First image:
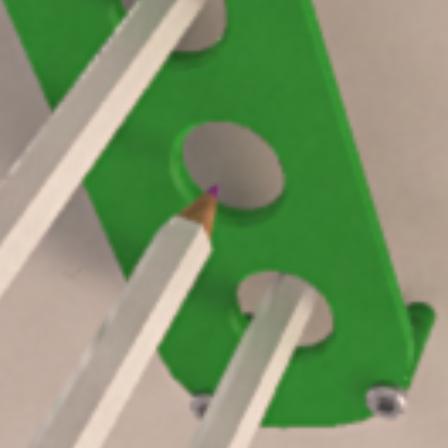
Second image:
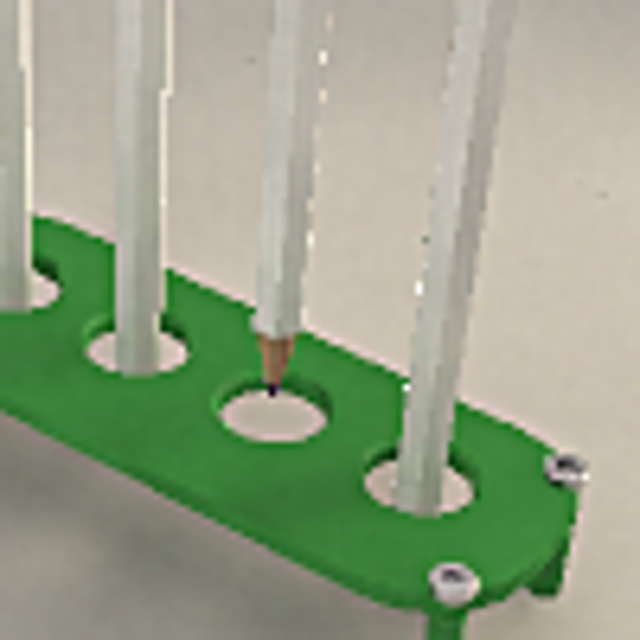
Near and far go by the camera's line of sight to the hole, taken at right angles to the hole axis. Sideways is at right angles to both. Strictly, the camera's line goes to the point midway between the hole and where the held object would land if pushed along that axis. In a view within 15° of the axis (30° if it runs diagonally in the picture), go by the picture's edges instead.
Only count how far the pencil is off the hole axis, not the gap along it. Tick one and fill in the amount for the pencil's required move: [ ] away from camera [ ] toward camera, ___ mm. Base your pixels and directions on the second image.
Away from camera, 1.1 mm
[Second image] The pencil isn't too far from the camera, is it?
No, it isn't.
